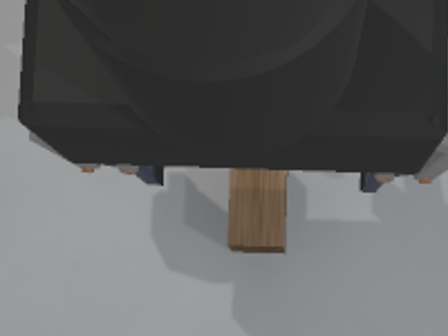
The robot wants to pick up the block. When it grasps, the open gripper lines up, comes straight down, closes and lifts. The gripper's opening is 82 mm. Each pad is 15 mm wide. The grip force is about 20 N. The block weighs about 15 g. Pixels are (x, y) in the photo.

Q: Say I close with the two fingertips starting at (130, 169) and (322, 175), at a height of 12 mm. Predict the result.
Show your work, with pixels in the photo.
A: Way in: clear.
The fingers overlap it by 16 mm from their tips.
Width at the pads: 24 mm
Once gripped, the pads press on it about 5° from head-on.
Weight: about 15 g
Center of mass: (258, 205), 15 mm horizontally from the middle of where it's gripped
The pads can hold that.
Answer: It's held firmly, and lifts cleanly.
